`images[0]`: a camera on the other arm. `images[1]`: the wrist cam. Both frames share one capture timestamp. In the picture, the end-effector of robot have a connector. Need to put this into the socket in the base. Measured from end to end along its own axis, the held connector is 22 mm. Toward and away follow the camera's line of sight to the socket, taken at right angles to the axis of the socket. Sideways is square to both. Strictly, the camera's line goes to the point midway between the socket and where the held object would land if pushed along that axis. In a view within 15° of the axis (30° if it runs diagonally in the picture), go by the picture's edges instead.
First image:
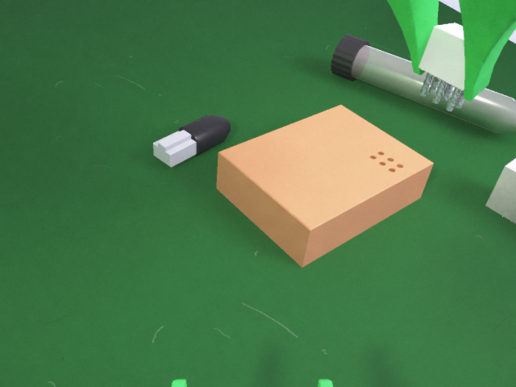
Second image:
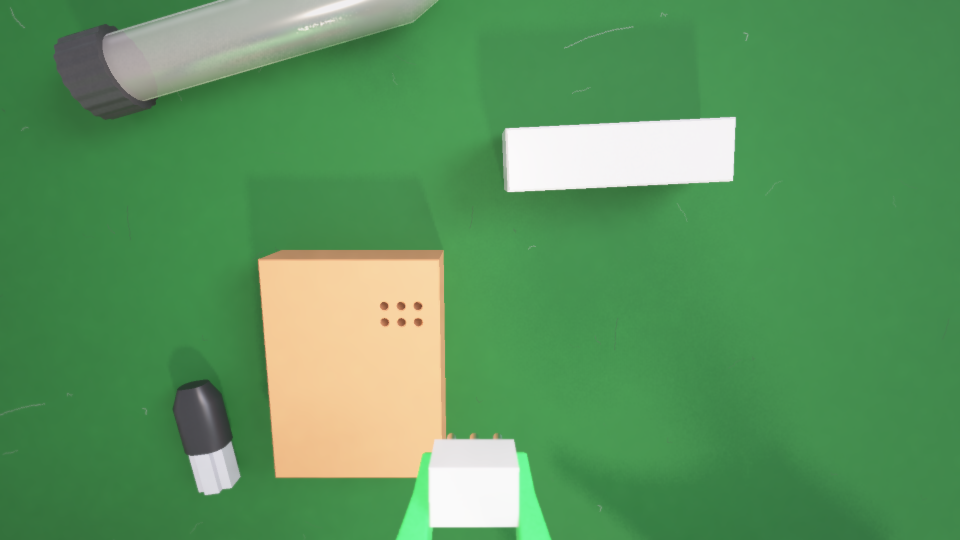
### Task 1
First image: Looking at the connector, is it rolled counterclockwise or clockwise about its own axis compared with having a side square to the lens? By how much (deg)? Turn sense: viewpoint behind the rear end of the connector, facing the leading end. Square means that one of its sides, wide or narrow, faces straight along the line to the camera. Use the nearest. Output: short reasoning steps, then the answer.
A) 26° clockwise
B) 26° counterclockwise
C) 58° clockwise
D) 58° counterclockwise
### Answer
Across its leading end, its midline runs from (425, 92) to (455, 109)
Square to the camera, that would run from (421, 94) to (457, 107)
So it's rolled about 26° clockwise
Answer: A

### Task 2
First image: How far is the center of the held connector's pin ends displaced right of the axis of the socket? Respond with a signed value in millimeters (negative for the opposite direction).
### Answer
11.0

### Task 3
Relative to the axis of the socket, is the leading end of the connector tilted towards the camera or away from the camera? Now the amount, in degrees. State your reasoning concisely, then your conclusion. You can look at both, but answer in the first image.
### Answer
If it were straight, the connector would be seen about 63° from end-on
It's seen about 69° from end-on
Its rear end leans 69 - 63 = 6° away from the camera, so its leading end points towards the camera
Answer: Towards, 6°

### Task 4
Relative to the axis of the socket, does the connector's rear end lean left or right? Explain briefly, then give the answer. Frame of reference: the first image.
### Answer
Leading end at (439, 101)
10 mm back along its center line: (452, 71)
If it were straight, that would be at (450, 72)
The difference has a component of 2.0 px right
At about 3.45 px/mm, that's 2.0 / 3.45 = 0.6 mm
Its rear end leans asin(0.6 / 10) = 3° that way, so its leading end points left
Answer: Right

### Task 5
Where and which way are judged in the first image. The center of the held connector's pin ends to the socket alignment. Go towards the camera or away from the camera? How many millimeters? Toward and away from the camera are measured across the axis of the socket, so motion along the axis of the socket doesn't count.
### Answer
Away, 26.9 mm

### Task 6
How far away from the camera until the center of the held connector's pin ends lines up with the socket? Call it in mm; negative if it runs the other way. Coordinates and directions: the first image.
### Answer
26.9
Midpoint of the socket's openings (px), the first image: (386, 161)
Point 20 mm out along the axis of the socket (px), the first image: (399, 119)
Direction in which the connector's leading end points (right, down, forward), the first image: [-0.18, 0.79, 0.58]
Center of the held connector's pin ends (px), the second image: (474, 448)
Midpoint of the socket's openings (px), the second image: (400, 314)
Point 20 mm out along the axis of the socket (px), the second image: (389, 334)
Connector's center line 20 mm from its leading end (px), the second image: (473, 494)
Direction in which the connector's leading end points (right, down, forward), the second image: [-0.01, -0.08, 1.00]
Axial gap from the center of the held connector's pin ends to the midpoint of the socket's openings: 45.3 mm
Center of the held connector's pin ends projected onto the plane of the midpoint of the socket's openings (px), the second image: (476, 371)
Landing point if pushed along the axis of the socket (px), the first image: (401, 208)

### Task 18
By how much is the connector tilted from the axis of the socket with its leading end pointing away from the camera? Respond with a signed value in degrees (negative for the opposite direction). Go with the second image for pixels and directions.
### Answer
6

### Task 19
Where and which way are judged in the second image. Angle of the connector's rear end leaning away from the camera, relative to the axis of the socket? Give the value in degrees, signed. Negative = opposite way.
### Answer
-6
